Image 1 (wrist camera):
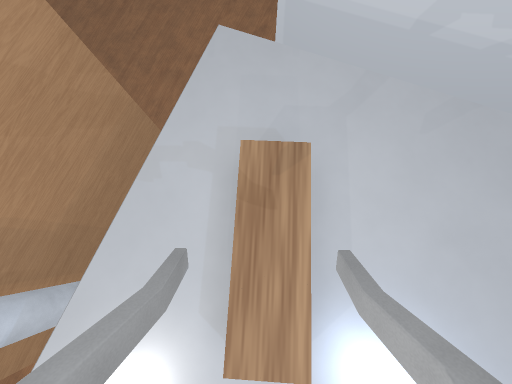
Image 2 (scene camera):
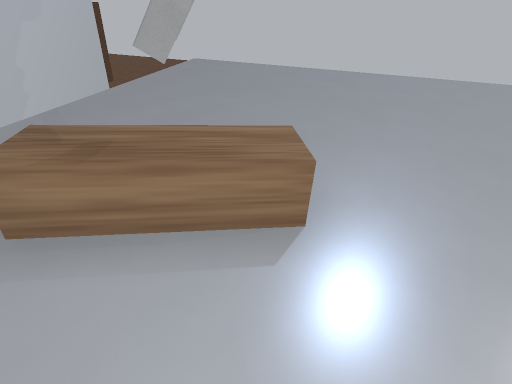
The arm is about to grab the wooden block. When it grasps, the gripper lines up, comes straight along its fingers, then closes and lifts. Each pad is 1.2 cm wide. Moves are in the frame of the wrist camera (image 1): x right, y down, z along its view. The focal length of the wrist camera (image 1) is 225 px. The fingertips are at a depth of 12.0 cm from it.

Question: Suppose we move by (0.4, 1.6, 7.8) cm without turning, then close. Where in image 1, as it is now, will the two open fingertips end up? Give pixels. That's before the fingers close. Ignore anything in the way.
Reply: (219, 250) and (309, 251)

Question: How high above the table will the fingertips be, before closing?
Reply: 2.6 cm

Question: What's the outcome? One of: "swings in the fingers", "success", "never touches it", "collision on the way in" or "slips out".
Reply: success
